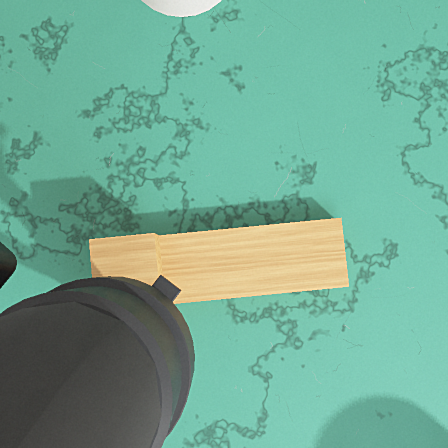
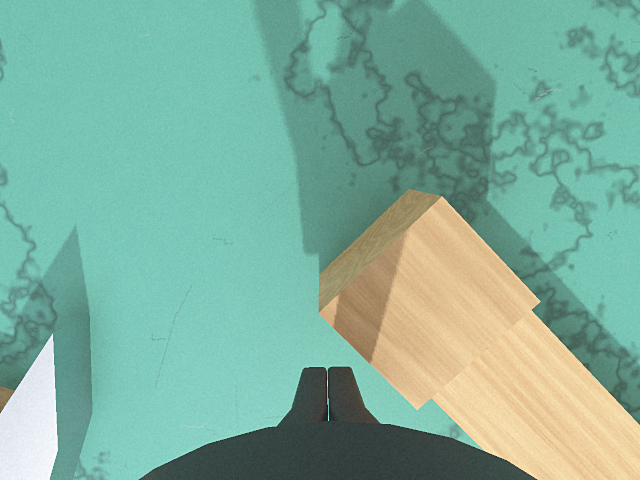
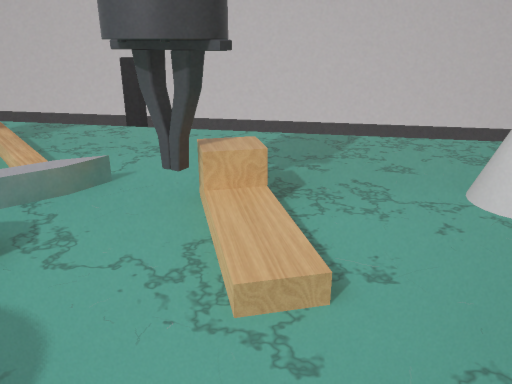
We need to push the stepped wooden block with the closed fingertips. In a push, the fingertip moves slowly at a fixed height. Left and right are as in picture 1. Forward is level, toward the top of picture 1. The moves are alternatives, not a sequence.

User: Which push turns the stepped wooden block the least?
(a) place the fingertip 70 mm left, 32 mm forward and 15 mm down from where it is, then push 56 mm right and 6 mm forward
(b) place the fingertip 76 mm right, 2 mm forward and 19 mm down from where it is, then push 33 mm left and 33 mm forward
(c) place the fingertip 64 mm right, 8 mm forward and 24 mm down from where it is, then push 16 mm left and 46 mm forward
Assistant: (a)

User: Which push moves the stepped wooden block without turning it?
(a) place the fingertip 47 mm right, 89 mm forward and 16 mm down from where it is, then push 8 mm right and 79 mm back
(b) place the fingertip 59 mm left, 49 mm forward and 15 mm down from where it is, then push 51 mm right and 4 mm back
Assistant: (b)

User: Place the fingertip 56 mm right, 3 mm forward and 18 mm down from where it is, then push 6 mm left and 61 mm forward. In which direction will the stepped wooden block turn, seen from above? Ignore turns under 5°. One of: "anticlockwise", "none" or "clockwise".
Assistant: anticlockwise

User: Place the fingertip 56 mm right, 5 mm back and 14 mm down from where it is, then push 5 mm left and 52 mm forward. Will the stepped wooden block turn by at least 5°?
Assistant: Yes

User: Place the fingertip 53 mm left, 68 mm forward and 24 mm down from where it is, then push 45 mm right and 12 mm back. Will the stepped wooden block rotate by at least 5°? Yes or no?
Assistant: No

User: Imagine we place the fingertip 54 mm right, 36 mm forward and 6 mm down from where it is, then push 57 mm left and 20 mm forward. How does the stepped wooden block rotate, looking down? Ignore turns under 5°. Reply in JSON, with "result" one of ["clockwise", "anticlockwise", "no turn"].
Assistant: {"result": "no turn"}
